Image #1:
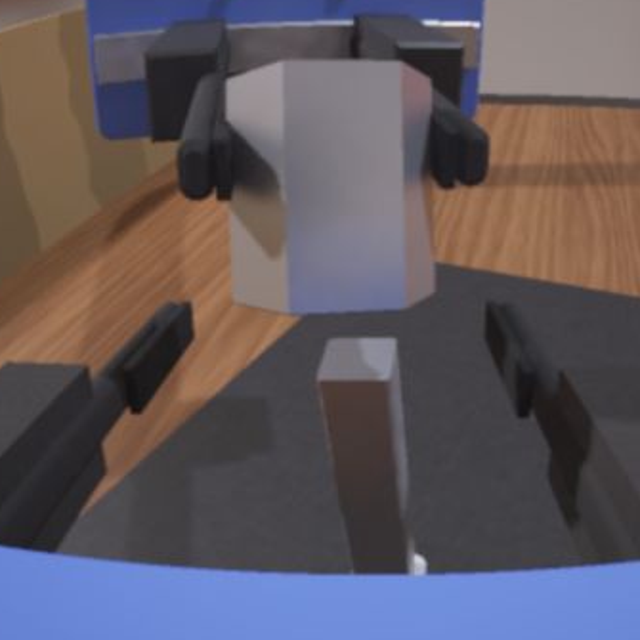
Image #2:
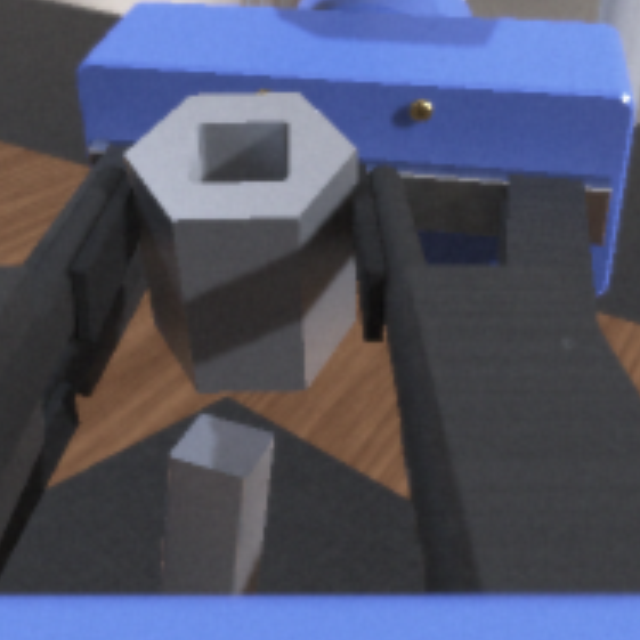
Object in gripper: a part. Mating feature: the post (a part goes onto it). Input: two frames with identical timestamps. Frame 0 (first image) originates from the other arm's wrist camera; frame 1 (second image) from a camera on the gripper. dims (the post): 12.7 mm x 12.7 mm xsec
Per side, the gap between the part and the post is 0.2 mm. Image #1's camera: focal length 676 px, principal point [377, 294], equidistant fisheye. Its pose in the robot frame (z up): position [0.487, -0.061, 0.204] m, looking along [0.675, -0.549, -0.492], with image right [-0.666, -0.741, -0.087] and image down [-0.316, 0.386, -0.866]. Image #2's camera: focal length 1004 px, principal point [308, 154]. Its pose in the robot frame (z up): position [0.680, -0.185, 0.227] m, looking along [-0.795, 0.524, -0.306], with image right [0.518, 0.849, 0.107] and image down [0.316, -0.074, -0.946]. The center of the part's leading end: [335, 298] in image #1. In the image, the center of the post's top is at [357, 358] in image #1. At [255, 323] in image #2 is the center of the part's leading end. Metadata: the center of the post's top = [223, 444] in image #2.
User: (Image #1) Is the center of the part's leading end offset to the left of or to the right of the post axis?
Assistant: Left

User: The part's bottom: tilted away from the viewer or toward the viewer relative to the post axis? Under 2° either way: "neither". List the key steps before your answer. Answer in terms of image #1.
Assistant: If it were straight, the part would be seen about 61° from end-on
It's seen about 81° from end-on
Its top leans 81 - 61 = 20° away from the viewer, so its bottom points toward the viewer
So: Toward

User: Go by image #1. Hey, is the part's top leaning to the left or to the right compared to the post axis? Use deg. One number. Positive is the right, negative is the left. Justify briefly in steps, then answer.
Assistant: Bottom at [335, 298]
30 mm back along its center line: [330, 102]
If it were straight, that would be at [310, 106]
The difference has a component of 21.0 px to the right
At about 7.0 px/mm, that's 21.0 / 7.0 = 3.0 mm
Its top leans asin(3.0 / 30) = 6° that way, so its bottom points to the left
So: 6

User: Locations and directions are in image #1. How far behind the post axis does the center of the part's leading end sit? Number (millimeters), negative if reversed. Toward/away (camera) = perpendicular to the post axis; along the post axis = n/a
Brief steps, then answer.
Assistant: Image #1: bottom at [335, 298], post at [357, 358]
Image #2: bottom at [255, 323], post at [223, 444]
Let g be the gap along the axis, d the offset away from image #1's camera, and s the offset to the right in image #1
s ≈ -2.3 mm
In image #1 it looks 9.4 mm out along the axis: 0.82 g + 0.57 d + 0.01 s = 9.4
In image #2 it looks 18.4 mm out along the axis: 0.83 g - 0.56 d + 0.06 s = 18.4
Solving: g = 17.0 mm, d = -7.9 mm
So: -7.9

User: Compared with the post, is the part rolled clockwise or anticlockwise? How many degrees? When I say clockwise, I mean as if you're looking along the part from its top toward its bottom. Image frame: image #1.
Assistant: Anticlockwise, 18°
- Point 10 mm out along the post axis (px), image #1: [351, 309]
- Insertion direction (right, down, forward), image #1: [0.09, 0.87, 0.49]
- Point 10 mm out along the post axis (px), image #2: [228, 387]
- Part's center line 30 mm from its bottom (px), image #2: [242, 172]
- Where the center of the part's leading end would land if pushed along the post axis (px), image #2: [245, 418]
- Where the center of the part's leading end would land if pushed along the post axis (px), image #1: [347, 387]
